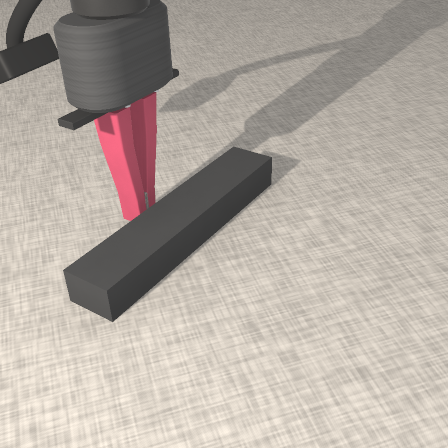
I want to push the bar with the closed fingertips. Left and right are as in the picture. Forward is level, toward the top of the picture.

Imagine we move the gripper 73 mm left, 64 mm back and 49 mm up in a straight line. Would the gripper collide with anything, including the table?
No
